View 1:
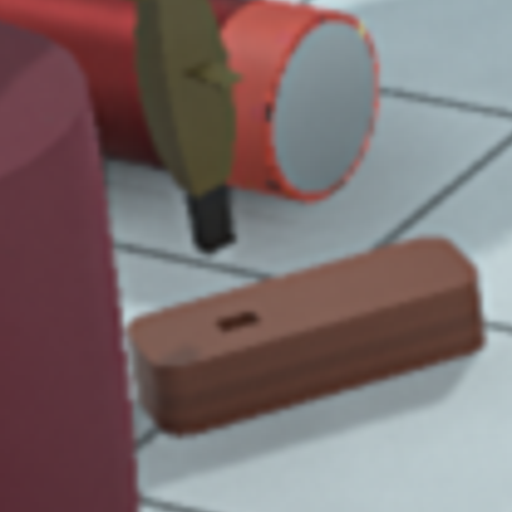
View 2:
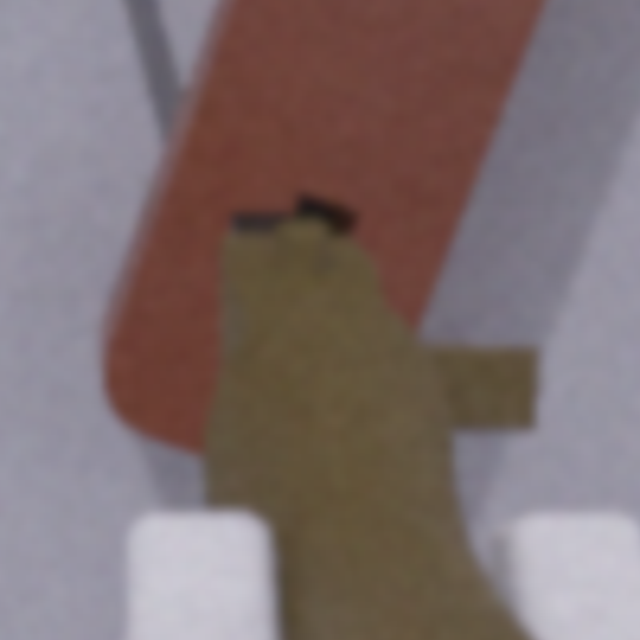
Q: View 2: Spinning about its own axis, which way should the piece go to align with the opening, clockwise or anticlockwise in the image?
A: It should go clockwise.

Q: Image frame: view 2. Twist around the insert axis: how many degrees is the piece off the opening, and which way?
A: 19.3°, counterclockwise

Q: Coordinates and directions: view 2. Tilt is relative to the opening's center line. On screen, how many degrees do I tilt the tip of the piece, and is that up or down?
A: 2.6°, down

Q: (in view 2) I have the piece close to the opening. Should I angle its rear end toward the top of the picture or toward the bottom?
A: Top

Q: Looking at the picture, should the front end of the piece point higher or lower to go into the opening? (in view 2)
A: lower

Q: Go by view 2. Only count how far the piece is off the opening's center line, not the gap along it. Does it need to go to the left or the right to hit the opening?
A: right

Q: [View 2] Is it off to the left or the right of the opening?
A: left

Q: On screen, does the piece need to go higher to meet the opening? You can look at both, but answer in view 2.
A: No

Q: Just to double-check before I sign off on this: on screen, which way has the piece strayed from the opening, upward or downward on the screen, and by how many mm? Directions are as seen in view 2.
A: Upward, 1 mm
